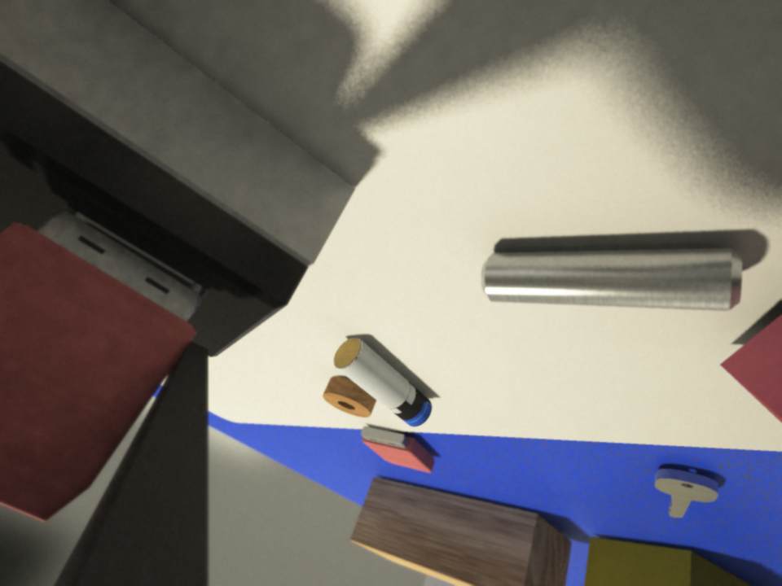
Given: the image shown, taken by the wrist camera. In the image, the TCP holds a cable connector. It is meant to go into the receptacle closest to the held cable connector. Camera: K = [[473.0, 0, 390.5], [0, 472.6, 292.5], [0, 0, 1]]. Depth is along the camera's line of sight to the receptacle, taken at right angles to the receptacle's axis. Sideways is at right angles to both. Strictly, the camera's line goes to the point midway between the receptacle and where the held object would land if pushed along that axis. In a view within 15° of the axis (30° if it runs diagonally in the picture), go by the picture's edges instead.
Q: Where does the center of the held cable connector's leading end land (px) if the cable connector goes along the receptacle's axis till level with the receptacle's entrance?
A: (142, 249)

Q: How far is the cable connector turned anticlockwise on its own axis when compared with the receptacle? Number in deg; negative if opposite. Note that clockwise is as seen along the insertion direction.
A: 0

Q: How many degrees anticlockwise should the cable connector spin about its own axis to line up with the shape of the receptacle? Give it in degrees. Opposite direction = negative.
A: 0

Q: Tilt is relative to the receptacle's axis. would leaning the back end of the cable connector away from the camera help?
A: yes

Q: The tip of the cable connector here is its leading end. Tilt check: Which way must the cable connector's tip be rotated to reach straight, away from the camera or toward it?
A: The tip must be rotated 7° toward the camera.

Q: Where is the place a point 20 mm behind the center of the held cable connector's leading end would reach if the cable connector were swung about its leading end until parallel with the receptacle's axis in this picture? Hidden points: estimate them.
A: (62, 347)

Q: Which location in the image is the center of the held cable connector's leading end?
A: (133, 260)

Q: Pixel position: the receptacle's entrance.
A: (138, 254)

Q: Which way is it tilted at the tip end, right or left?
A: right

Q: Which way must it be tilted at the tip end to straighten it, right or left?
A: left

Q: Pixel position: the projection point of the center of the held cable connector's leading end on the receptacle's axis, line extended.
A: (129, 265)

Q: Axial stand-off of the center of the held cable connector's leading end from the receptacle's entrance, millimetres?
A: 2.9 mm

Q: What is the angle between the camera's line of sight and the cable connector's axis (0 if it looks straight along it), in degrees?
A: 64

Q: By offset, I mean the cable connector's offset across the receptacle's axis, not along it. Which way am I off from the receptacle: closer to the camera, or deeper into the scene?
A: Closer to the camera.

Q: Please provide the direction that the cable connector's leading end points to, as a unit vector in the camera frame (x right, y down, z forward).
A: [0.30, -0.74, 0.60]
